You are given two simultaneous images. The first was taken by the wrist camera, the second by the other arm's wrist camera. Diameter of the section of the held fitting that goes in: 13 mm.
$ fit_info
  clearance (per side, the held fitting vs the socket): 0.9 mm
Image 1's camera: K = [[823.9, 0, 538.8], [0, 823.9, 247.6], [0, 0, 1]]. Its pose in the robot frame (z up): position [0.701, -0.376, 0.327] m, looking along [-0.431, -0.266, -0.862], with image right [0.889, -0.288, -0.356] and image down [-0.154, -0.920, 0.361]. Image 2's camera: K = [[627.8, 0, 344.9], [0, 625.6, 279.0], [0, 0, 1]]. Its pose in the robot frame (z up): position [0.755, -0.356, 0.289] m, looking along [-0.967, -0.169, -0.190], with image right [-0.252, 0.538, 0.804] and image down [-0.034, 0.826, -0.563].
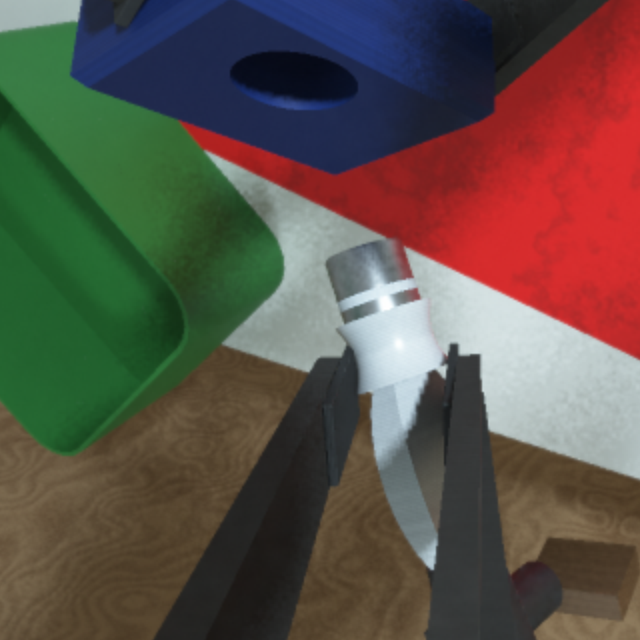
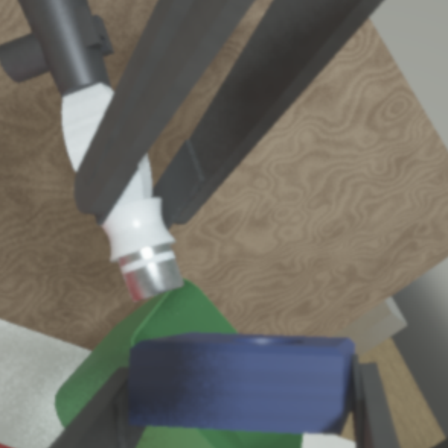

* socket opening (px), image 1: (295, 82)
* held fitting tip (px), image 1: (362, 249)
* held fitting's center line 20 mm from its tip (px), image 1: (400, 365)
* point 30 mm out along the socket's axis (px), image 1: (279, 327)
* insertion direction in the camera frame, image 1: [-0.03, -0.96, 0.29]
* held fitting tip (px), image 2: (159, 293)
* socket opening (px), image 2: (267, 341)
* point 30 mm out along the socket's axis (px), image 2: (272, 195)
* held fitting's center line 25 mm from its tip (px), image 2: (124, 198)
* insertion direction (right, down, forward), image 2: [-0.03, 1.00, -0.03]
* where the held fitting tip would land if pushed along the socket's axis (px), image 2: (157, 329)
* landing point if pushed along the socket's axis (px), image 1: (364, 199)

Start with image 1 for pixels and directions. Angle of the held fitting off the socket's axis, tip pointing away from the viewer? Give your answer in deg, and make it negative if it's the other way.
-8

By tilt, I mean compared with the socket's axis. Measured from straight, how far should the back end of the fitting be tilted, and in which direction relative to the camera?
8°, toward the camera

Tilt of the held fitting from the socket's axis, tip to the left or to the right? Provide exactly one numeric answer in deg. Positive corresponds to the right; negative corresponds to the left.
-20

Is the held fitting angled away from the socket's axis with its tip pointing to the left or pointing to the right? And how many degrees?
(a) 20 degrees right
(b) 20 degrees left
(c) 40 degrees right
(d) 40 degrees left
b

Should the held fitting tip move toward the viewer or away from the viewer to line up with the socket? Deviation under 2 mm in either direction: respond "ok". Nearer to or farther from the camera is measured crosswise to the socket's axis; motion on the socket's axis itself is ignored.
toward

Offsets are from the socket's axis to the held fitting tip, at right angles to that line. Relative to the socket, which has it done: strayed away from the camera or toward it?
away
